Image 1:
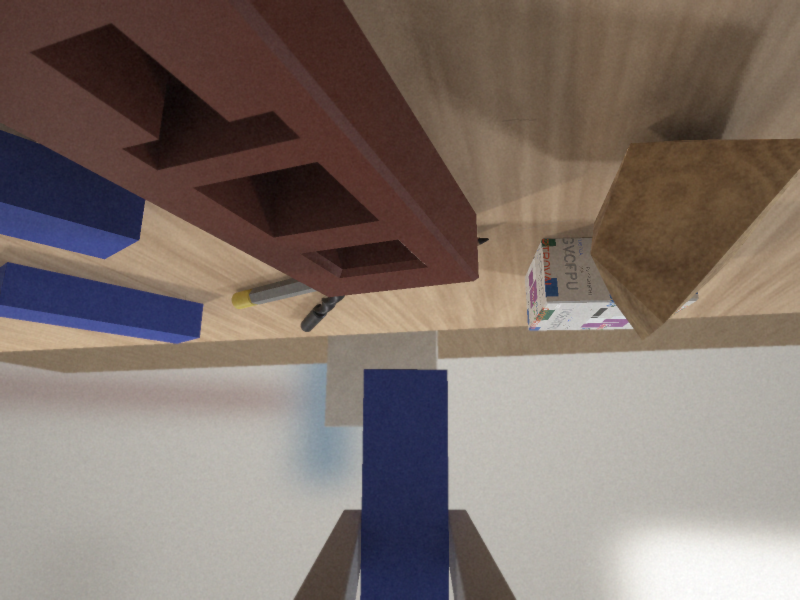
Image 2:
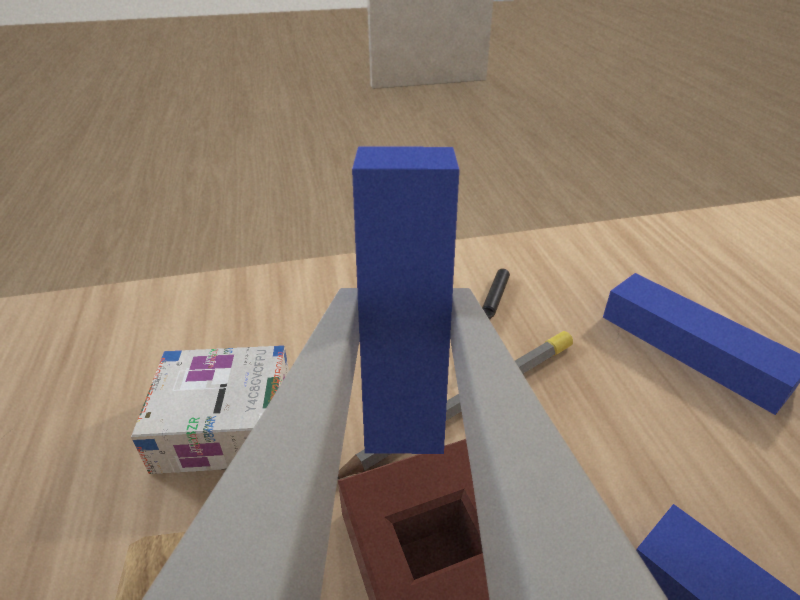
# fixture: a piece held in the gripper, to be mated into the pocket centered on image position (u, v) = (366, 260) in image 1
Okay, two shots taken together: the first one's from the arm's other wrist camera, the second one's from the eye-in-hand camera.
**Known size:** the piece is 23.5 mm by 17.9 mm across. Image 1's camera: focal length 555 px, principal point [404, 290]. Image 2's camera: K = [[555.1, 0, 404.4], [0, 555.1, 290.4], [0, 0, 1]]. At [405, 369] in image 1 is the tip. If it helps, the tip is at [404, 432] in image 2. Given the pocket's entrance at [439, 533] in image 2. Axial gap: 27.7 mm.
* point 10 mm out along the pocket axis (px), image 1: [365, 295]
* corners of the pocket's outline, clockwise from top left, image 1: [310, 255], [394, 243], [419, 266], [342, 275]
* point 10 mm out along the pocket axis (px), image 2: [440, 516]
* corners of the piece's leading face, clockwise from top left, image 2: [368, 412], [440, 412], [443, 454], [364, 454]
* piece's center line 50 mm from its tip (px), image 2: [405, 292]
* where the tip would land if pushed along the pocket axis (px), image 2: [404, 483]
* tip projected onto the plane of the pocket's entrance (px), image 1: [405, 280]
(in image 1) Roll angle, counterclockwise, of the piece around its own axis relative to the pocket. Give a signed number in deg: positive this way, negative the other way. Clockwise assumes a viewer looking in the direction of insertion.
-21
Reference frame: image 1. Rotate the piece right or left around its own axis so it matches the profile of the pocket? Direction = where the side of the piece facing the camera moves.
left
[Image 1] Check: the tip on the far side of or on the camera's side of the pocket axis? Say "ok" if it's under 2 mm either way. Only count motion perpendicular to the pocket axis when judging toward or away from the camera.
far side
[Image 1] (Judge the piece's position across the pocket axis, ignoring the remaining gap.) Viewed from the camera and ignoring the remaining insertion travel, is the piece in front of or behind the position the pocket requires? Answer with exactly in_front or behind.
behind
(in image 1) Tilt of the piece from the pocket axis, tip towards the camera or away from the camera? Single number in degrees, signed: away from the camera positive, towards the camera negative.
-8
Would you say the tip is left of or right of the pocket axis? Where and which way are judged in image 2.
left
